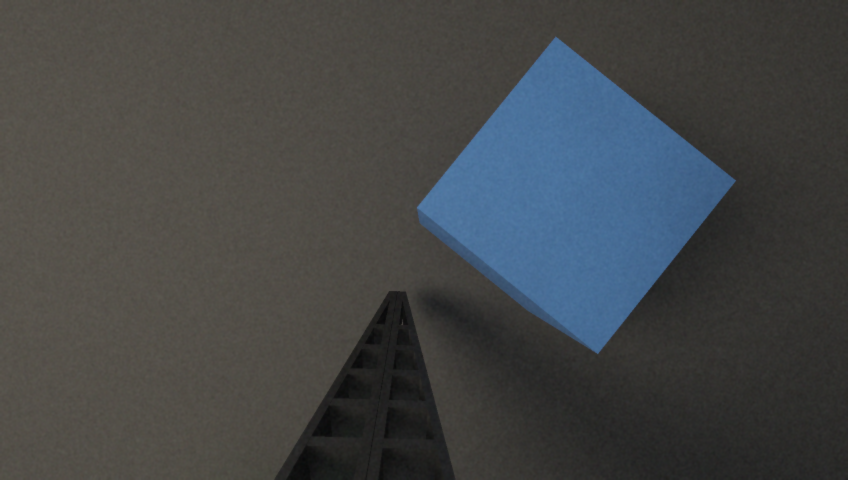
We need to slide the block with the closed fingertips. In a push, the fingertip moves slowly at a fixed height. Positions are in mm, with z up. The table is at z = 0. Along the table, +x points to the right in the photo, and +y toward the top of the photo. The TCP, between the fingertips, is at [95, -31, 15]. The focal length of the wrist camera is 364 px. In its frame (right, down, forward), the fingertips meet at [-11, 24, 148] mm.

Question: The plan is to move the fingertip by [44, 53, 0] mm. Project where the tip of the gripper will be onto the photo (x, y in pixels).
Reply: [506, 169]

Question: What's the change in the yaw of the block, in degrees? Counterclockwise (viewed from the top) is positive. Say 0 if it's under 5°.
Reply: -32

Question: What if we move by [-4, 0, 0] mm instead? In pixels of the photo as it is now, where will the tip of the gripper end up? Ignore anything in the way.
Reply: [387, 299]

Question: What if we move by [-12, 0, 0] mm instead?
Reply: [367, 299]

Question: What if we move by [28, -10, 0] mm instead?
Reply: [467, 323]
